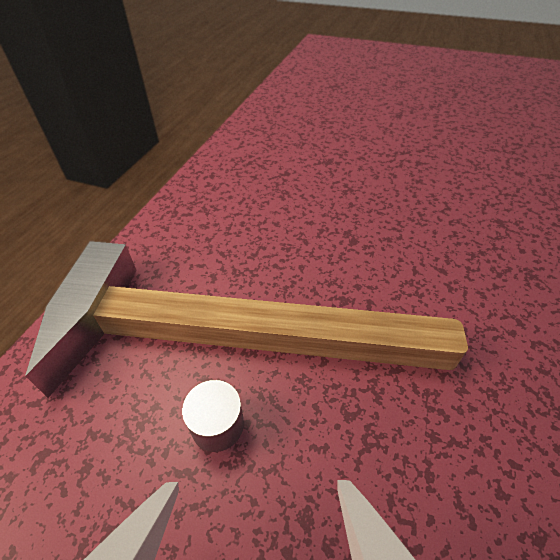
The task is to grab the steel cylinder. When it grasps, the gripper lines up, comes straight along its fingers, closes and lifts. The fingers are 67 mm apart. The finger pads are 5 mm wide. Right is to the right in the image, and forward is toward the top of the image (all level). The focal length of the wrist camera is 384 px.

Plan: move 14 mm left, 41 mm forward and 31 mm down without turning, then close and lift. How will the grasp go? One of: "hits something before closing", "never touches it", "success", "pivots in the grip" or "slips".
success

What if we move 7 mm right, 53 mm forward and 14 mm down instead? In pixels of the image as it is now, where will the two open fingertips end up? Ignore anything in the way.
(214, 384) and (338, 383)
